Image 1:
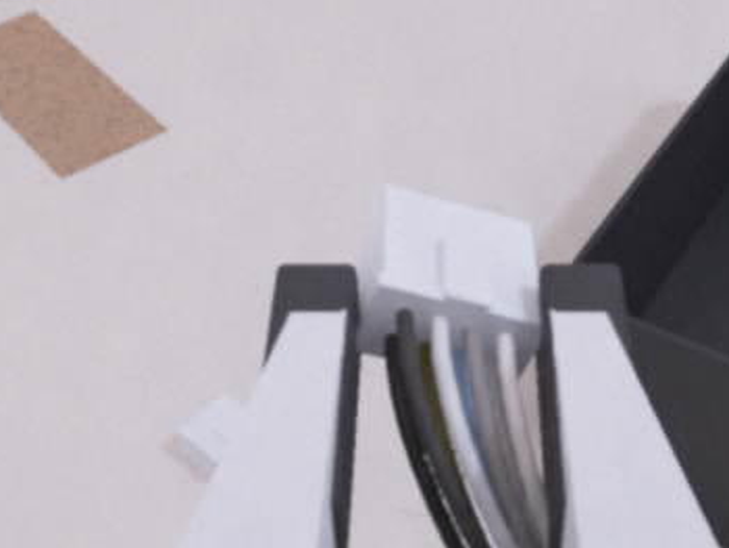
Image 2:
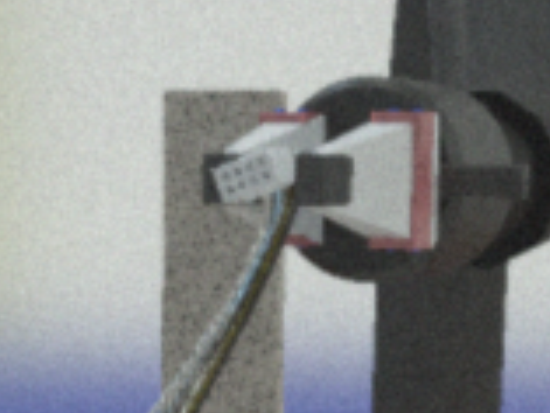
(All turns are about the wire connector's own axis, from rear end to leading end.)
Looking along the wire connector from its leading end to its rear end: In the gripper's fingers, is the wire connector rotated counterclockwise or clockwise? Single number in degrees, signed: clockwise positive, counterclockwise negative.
-20.6

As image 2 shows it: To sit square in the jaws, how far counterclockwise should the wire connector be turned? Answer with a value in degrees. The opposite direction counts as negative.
-20.6

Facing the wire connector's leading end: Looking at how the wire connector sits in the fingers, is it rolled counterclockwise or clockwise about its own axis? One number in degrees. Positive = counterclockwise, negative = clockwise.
20.6
